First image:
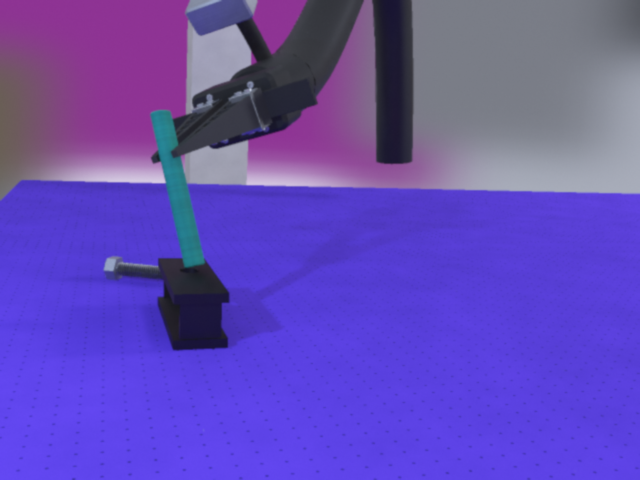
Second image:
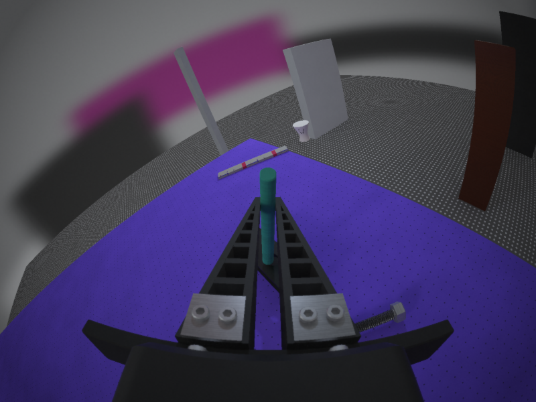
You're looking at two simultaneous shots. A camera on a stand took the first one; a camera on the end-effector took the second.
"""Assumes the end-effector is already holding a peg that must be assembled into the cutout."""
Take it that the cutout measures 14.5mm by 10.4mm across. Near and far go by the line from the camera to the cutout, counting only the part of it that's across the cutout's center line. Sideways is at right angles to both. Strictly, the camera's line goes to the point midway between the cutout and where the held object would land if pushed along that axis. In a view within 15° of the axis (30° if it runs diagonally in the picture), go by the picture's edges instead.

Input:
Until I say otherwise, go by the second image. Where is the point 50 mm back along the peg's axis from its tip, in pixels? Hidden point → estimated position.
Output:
[267, 222]

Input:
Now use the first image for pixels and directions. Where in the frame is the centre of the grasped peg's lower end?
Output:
[195, 266]

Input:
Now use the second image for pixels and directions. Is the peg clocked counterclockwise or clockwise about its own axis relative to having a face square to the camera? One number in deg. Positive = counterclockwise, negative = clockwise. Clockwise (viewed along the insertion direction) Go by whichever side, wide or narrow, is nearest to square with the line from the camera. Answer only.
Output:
0

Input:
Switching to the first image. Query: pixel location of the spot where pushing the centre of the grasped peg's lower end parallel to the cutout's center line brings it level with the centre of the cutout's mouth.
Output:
[194, 270]

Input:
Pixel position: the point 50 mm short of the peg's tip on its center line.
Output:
[176, 184]

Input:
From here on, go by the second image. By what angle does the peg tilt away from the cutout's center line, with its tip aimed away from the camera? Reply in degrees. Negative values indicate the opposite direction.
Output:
11

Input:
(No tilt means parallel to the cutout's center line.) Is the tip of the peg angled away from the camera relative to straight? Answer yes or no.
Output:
yes

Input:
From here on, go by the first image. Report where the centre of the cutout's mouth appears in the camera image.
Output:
[189, 270]

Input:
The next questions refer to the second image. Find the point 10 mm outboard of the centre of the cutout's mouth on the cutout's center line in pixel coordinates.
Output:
[269, 253]

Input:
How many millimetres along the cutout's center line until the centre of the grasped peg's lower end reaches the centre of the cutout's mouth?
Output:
3 mm

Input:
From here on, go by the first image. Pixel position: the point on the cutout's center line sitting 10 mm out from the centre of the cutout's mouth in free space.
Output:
[189, 253]

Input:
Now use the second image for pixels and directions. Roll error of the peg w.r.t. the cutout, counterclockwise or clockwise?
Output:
Clockwise

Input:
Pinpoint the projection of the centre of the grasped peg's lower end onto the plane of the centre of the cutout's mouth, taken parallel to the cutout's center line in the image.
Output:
[268, 260]

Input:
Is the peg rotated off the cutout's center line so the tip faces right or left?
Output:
Left

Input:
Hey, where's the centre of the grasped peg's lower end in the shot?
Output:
[267, 258]

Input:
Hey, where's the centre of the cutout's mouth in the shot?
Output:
[272, 259]
